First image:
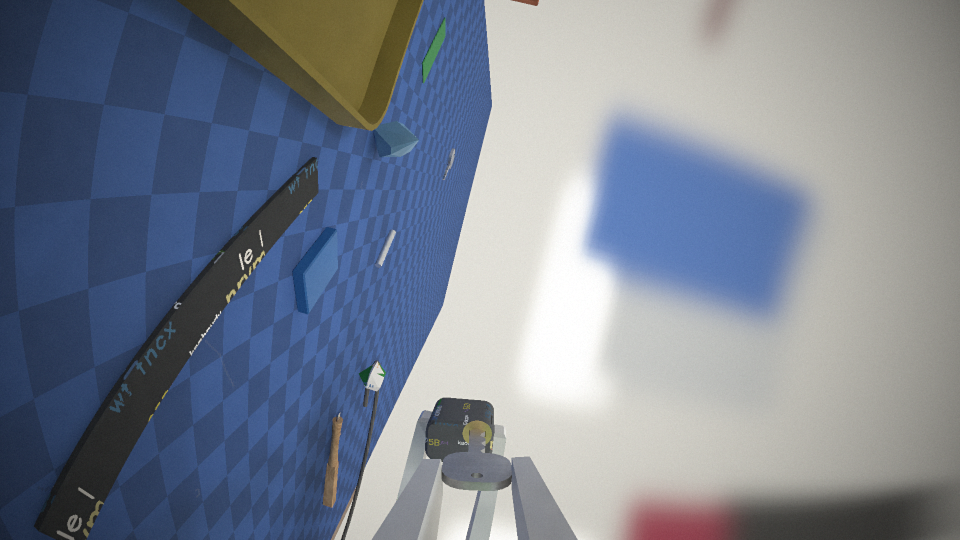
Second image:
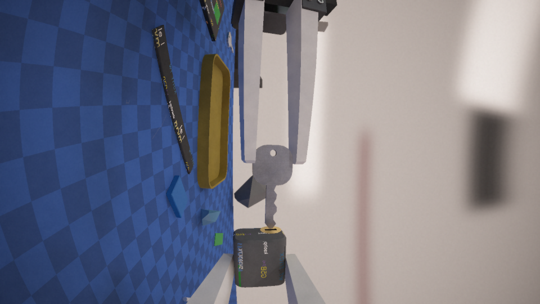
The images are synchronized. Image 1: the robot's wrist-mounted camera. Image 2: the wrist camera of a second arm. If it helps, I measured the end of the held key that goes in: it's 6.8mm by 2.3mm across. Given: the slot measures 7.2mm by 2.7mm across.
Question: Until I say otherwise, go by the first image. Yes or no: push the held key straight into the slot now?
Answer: No. Swing the held key's rear end 2.9° away from the camera, pivoting on its leading end. Move the held key 1.6 mm away from the camera. Then guide it straight in.
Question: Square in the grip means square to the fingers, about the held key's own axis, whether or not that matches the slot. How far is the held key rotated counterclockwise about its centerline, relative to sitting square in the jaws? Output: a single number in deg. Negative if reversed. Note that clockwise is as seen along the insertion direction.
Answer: -4.8
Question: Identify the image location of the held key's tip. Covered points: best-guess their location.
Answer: (477, 431)
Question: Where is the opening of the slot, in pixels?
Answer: (477, 433)
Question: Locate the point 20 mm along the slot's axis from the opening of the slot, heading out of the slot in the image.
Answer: (475, 454)
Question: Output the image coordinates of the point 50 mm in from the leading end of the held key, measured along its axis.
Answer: (476, 485)
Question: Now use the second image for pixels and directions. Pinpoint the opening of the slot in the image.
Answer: (270, 229)
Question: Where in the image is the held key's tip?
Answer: (270, 227)
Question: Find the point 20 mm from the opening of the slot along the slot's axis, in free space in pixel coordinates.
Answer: (271, 198)
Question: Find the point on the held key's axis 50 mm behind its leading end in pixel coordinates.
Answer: (273, 146)
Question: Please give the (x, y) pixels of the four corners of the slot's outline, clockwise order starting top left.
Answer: (264, 229), (276, 228), (277, 230), (265, 230)
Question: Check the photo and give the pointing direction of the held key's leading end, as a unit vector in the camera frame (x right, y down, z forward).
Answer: [-0.03, 1.00, -0.02]
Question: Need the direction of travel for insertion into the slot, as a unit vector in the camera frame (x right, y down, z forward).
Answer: [0.00, 1.00, 0.03]
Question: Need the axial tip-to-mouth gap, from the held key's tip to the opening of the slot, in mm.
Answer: 0.6 mm
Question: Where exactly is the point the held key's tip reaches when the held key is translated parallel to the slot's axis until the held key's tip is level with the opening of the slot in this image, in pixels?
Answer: (270, 228)
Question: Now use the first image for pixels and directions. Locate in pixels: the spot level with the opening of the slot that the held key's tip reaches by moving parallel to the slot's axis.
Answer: (477, 430)
